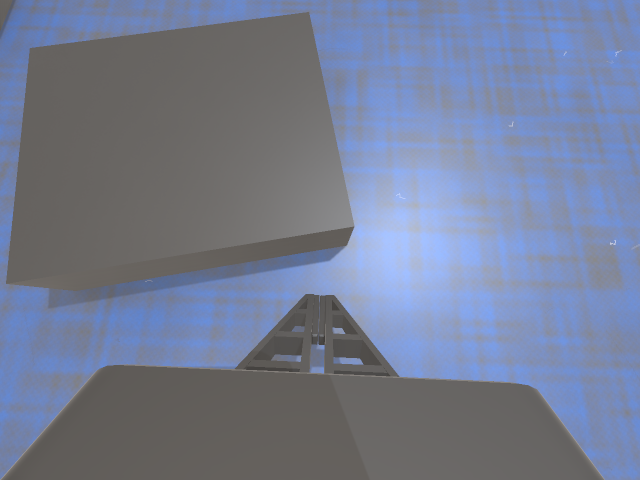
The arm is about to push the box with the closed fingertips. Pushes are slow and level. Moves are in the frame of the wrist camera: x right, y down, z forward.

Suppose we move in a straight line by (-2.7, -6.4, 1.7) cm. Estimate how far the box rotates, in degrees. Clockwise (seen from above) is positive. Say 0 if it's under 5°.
-19
